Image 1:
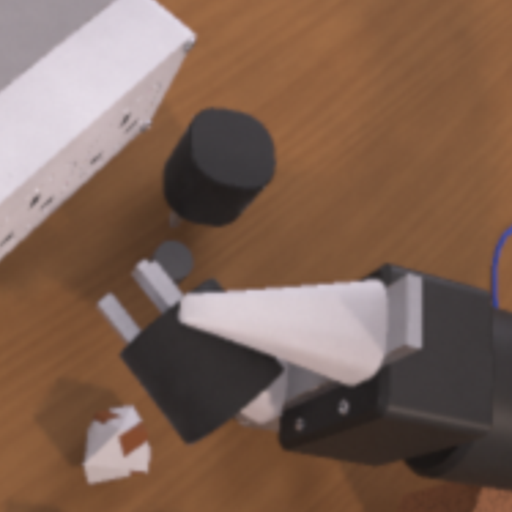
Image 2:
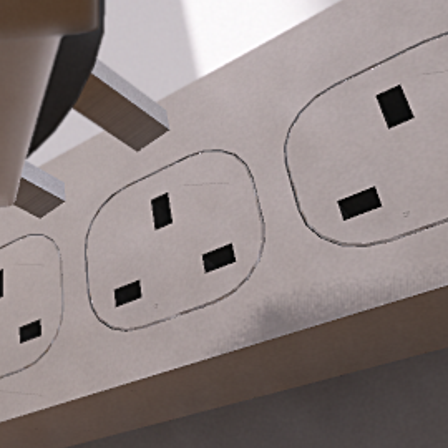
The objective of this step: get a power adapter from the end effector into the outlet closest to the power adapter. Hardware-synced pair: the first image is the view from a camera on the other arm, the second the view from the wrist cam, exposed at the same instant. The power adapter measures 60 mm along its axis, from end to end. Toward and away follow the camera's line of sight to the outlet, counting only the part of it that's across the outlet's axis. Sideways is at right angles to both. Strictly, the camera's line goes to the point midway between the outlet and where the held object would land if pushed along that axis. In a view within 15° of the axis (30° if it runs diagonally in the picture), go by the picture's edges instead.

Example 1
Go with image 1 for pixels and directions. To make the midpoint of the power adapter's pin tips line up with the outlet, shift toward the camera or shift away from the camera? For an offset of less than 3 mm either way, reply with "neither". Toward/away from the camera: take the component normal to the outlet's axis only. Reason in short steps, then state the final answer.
Image 1: tip at (132,273), outlet at (31,210)
Image 2: tip at (96,126), outlet at (165,239)
Let g be the gap along the axis, d the offset away from image 1's camera, and s the offset downward in image 1
s ≈ -8.4 mm
In image 1 it looks 41.3 mm out along the axis: 0.98 g + 0.18 d = 41.3
In image 2 it looks 21.0 mm out along the axis: 0.65 g - 0.75 d + 0.11 s = 21.0
Solving: g = 41.0 mm, d = 6.3 mm
Answer: toward
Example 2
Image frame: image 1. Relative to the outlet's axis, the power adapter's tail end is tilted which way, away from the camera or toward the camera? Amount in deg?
toward, 4 degrees
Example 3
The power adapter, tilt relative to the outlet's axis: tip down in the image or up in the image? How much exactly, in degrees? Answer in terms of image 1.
up, 7 degrees
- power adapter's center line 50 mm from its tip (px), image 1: (219,386)
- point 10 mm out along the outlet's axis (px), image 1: (51,229)
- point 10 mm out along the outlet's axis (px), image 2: (141,219)
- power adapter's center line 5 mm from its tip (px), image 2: (75,112)
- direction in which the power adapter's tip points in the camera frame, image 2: [0.73, 0.34, 0.59]
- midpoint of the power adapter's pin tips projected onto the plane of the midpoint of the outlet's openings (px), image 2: (209,228)
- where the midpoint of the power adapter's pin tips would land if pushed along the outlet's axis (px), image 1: (49,195)
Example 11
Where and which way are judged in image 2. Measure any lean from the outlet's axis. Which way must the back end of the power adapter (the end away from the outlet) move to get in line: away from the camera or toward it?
Toward it
